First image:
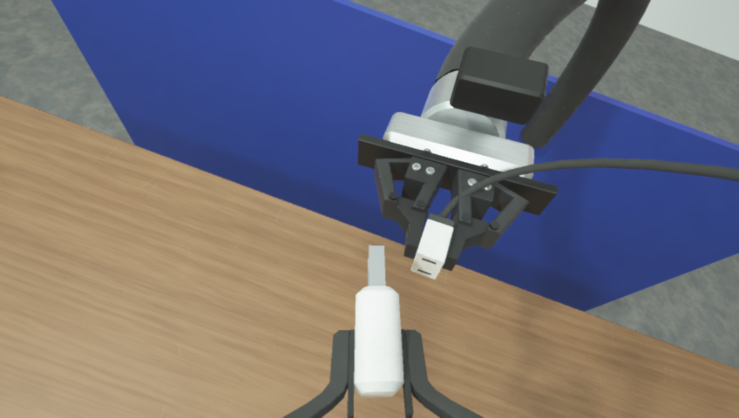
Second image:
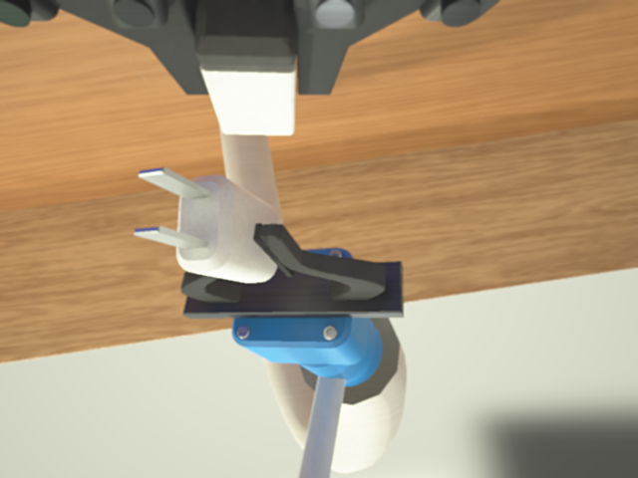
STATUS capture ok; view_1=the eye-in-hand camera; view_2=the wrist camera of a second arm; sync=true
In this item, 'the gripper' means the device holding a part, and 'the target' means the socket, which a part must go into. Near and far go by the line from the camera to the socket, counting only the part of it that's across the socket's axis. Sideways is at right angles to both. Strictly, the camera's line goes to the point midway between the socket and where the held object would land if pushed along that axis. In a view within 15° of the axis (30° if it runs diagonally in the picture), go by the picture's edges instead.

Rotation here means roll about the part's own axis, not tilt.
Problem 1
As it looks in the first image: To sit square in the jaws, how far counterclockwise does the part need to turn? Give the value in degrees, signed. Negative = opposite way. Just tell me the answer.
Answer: 0
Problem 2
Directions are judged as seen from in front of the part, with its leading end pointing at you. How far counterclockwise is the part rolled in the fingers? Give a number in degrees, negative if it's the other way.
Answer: 0
